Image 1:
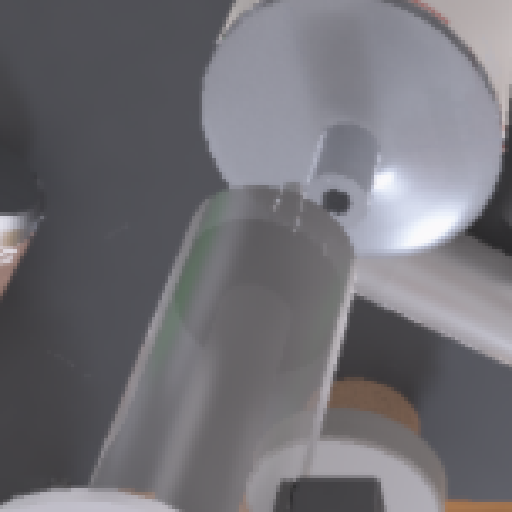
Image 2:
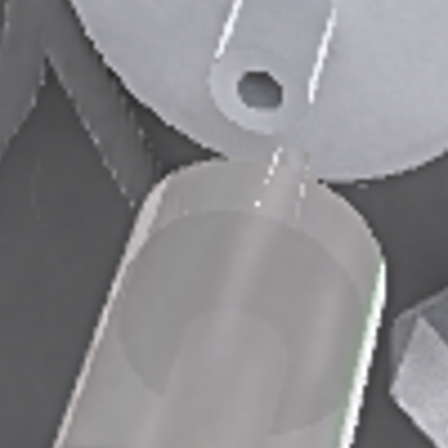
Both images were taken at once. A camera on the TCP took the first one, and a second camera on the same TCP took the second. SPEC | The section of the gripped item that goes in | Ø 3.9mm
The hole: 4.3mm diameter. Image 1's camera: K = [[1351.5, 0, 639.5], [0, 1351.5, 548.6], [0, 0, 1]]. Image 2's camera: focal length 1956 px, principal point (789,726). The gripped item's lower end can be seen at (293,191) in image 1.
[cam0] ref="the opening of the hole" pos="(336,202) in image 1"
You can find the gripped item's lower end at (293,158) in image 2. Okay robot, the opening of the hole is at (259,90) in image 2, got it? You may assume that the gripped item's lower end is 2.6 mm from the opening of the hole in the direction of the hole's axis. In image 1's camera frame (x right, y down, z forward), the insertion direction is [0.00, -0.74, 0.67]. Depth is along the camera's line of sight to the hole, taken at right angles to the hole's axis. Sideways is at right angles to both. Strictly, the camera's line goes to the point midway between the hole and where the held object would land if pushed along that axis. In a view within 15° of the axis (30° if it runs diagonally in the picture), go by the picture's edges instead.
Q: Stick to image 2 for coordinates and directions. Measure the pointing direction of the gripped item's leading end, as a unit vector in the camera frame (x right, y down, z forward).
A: [0.02, -0.78, 0.63]
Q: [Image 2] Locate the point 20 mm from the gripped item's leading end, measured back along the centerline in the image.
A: (253,293)
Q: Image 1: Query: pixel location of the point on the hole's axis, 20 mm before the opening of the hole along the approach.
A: (313,286)
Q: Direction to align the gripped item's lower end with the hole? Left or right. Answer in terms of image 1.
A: right
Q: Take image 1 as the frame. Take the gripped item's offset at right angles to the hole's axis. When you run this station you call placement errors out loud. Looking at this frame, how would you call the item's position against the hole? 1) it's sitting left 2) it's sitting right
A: 1
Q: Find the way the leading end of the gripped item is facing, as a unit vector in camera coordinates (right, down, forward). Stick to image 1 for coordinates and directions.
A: [0.00, -0.74, 0.67]
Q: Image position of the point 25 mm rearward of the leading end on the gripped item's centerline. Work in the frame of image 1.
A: (259,300)
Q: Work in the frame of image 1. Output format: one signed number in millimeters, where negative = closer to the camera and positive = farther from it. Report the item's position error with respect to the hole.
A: -1.2
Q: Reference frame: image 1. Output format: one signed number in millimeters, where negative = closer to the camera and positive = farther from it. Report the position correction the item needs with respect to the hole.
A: 1.2
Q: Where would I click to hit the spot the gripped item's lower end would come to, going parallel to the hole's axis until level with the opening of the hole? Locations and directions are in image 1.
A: (296,180)
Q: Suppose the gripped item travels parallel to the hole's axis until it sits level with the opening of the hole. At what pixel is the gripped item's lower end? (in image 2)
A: (297,142)
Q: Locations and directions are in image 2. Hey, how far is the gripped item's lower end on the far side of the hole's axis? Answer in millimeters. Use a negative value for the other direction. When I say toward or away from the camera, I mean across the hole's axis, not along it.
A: 4.0
